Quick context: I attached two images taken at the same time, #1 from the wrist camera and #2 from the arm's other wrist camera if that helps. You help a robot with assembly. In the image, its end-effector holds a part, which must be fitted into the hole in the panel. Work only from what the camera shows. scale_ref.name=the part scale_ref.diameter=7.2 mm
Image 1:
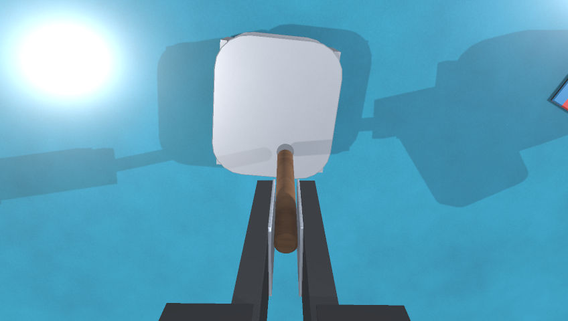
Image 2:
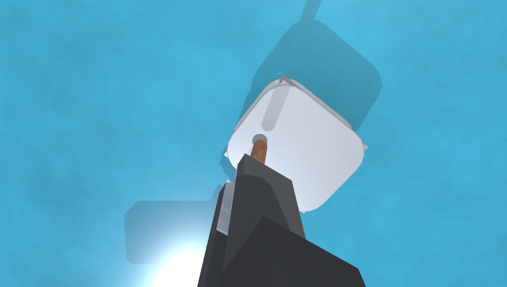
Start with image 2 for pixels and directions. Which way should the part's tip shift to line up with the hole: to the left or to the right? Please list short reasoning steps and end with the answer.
Tip at [260, 145], hole at [259, 141]
Gap along the axis ≈ 7.7 mm
Pushed straight in, it lands at [261, 141]
Its miss has a component of 1.5 px to the right
Scale that way ≈ 1.84 px/mm
Offset = 1.5 / 1.84 = 0.8 mm
Answer: left
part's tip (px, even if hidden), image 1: [285, 156]
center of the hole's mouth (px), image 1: [285, 151]
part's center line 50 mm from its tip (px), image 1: [285, 212]
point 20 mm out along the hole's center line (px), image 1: [286, 167]
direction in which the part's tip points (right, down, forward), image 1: [0.00, -0.40, 0.92]
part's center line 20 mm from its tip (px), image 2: [257, 158]
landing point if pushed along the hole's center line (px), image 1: [284, 150]
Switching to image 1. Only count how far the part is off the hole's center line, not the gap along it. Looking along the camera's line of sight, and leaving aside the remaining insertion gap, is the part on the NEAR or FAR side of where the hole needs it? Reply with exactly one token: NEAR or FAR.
NEAR
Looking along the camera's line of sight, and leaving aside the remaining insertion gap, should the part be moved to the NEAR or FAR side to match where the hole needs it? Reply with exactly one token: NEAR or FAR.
FAR
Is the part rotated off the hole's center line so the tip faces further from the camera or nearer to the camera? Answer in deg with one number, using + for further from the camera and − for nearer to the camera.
-1
